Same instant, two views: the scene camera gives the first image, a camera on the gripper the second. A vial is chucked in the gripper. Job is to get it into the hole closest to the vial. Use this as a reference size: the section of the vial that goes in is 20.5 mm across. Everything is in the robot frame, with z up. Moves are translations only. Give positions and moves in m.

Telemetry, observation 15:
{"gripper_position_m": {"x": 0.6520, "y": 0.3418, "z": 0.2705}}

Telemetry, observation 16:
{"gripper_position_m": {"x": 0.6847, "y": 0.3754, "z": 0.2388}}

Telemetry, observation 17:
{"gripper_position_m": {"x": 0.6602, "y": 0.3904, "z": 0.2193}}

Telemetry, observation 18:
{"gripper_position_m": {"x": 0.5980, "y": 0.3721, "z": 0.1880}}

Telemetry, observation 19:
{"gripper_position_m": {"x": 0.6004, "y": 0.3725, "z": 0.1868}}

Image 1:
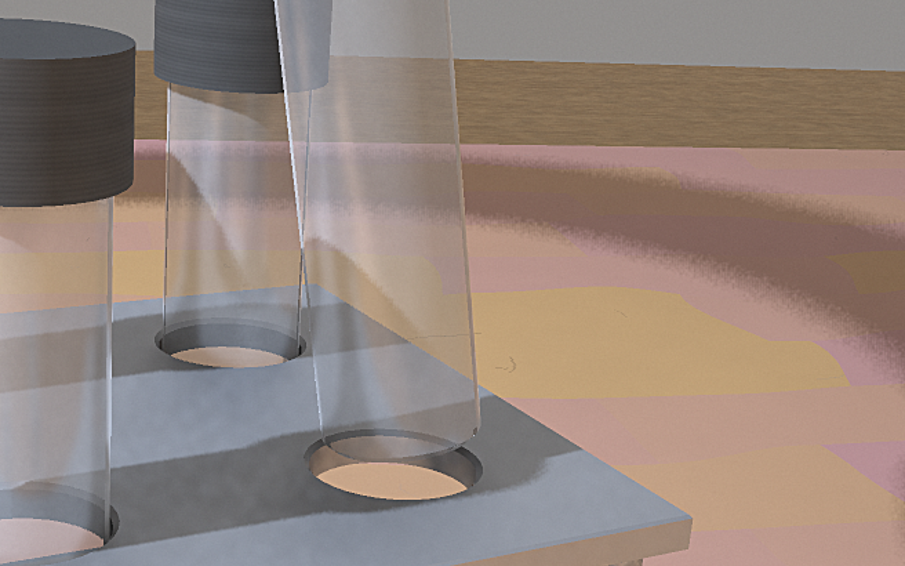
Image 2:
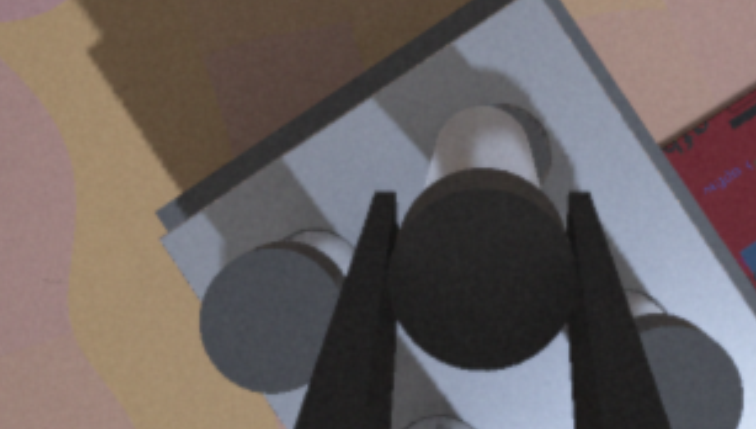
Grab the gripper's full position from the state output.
{"x": 0.6004, "y": 0.3725, "z": 0.1868}
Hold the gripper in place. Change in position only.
{"x": 0.0000, "y": 0.0000, "z": 0.0000}
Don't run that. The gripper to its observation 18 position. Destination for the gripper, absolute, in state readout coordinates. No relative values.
{"x": 0.5980, "y": 0.3721, "z": 0.1880}
